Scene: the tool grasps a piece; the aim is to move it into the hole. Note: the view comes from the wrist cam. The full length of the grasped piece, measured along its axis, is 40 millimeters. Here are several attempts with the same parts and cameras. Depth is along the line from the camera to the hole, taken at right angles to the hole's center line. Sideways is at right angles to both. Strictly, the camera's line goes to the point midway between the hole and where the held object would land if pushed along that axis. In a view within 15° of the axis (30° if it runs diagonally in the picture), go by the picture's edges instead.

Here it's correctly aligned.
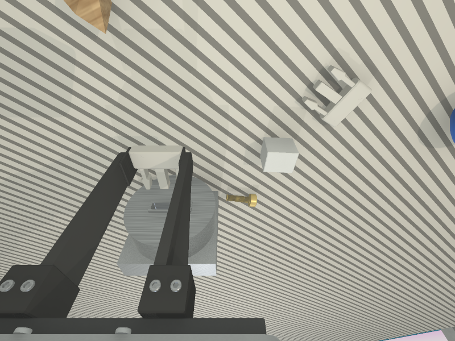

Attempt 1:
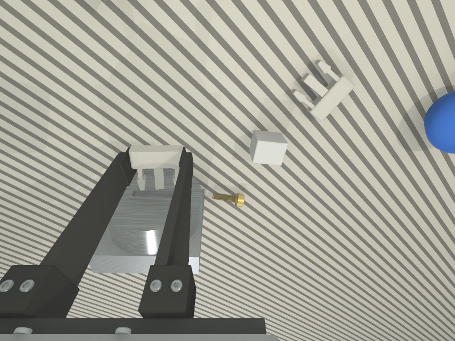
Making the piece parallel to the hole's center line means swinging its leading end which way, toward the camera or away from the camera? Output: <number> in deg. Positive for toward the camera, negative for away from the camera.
+7
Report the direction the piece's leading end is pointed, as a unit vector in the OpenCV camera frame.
[-0.13, 0.79, 0.60]
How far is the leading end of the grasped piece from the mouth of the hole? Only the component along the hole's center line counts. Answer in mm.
8.6 mm

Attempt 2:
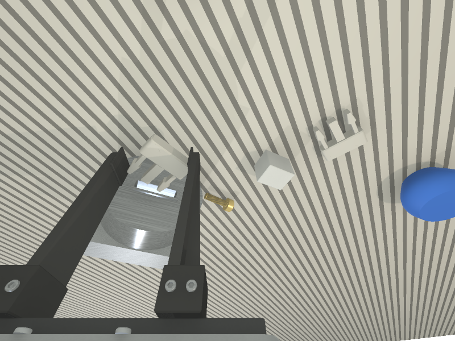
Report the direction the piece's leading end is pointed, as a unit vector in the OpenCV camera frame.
[-0.72, 0.56, 0.42]
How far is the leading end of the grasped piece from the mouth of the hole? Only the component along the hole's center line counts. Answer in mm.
6.4 mm

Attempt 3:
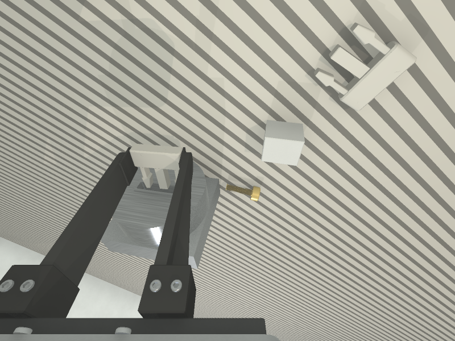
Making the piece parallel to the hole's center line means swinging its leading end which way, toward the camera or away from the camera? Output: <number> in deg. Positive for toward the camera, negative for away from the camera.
-1
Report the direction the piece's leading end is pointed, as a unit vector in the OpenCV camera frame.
[0.00, 0.78, 0.63]
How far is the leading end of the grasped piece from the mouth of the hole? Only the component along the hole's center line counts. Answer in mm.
3.0 mm

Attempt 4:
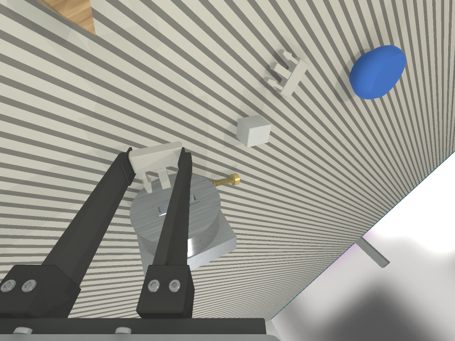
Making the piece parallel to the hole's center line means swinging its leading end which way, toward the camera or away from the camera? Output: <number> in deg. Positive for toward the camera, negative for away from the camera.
+1
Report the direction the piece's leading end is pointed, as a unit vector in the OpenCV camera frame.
[0.02, 0.76, 0.65]
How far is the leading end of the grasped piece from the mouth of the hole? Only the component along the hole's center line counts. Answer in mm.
25.6 mm
